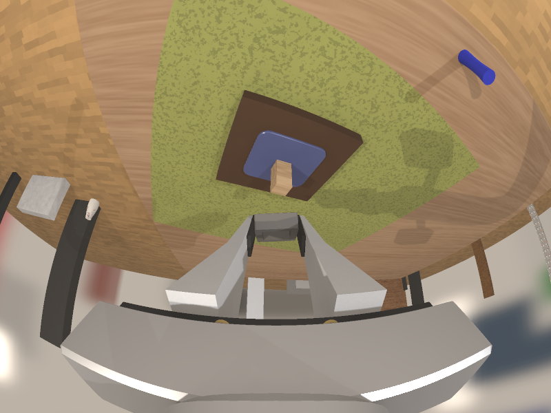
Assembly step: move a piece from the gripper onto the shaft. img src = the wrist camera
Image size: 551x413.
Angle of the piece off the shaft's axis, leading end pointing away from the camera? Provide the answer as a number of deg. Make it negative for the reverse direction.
-6
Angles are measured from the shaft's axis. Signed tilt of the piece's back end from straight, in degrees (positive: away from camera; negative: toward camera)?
+6°
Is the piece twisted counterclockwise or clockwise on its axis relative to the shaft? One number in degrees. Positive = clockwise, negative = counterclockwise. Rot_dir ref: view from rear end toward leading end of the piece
-22
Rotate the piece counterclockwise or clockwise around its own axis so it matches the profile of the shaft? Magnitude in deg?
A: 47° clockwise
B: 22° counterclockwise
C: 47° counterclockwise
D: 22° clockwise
D
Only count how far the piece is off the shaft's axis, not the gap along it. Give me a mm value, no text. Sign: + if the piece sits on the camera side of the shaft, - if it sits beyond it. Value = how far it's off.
5
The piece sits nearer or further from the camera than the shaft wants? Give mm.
Nearer, 5 mm.
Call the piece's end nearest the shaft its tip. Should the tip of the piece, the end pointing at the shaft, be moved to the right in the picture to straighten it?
Yes
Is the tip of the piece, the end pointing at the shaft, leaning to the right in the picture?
No
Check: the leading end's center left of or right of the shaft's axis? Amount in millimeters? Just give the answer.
Left, 4 mm
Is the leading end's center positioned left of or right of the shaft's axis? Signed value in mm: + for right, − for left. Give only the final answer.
-4
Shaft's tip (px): [281, 189]
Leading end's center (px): [275, 220]
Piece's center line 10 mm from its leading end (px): [276, 232]
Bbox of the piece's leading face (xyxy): [254, 212, 297, 228]
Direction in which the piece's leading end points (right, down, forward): [-0.05, -0.91, 0.42]
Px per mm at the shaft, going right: 1.1
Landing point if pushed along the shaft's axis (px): [276, 186]
